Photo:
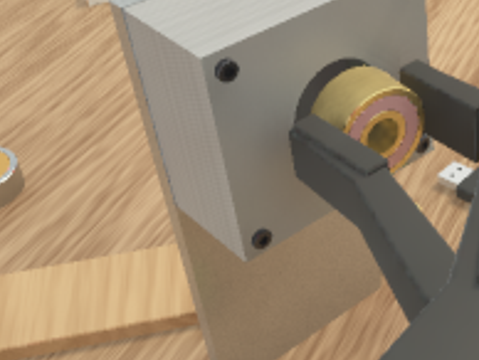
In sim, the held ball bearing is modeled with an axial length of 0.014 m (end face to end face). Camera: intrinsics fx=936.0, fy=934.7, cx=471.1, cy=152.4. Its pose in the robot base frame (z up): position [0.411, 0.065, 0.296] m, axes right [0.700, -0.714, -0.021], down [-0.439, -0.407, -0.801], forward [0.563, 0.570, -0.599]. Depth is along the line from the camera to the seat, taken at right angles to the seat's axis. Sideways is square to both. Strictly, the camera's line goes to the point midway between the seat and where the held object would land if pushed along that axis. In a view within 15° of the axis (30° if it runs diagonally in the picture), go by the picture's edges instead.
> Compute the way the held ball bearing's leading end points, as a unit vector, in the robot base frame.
[0.09, 1.00, 0.02]
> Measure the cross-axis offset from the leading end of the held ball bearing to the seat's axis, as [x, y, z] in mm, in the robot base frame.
[-2.3, 0.0, 1.5]
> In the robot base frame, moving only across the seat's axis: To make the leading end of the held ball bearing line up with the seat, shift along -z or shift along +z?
+z
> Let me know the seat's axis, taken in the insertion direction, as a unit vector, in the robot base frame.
[0.00, 1.00, 0.00]
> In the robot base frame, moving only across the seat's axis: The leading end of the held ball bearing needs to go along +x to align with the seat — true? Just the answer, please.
No
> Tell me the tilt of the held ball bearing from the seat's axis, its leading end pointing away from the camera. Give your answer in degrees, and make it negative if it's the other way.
2
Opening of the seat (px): [338, 108]
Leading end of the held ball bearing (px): [352, 113]
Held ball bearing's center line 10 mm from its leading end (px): [374, 130]
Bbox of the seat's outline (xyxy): [294, 57, 378, 156]
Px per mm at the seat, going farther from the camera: 2.6
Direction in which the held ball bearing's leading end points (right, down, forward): [-0.65, -0.46, 0.60]
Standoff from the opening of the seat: 3.2 mm
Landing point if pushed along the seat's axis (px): [345, 109]
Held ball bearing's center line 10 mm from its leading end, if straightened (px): [377, 128]
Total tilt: 5 degrees
